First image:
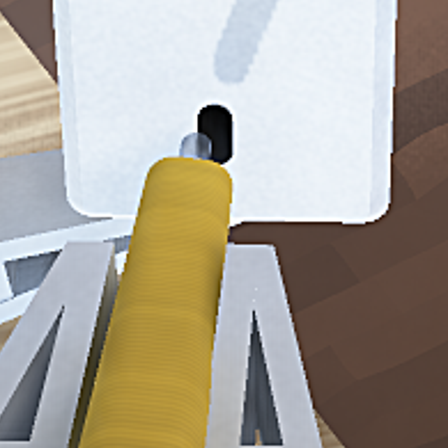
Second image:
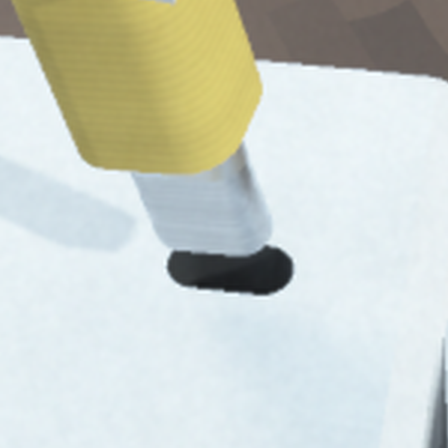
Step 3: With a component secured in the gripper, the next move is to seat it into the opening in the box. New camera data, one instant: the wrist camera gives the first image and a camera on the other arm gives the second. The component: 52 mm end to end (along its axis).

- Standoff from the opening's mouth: 4.6 mm
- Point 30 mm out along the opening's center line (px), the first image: (173, 375)
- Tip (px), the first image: (193, 164)
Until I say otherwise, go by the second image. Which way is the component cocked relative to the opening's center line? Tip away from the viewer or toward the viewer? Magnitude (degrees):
6 degrees toward
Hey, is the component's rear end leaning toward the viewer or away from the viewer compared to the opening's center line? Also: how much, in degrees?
6 degrees away
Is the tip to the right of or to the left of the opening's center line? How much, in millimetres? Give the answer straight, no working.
0.5 mm left
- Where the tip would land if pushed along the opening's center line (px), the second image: (222, 289)
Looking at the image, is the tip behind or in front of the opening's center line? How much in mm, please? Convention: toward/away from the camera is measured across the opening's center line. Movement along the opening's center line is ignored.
1.4 mm in front
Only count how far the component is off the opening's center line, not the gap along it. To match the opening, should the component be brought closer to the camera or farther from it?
Farther
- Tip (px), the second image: (216, 232)
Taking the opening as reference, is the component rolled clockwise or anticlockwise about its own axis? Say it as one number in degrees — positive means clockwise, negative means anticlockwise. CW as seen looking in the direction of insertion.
8
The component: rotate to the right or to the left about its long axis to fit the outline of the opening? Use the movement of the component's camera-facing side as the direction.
Right
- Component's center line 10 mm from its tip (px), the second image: (160, 89)
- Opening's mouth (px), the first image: (215, 135)
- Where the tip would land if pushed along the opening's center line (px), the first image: (199, 133)
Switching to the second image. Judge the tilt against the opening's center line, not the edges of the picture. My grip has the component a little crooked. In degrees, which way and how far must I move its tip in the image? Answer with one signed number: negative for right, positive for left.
11°
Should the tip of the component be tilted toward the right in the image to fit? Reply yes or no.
no
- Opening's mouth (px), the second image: (230, 266)
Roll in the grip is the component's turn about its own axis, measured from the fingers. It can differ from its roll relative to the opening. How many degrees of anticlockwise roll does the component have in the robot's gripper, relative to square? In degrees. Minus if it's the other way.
-8
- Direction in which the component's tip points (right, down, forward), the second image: [0.22, 0.80, 0.56]
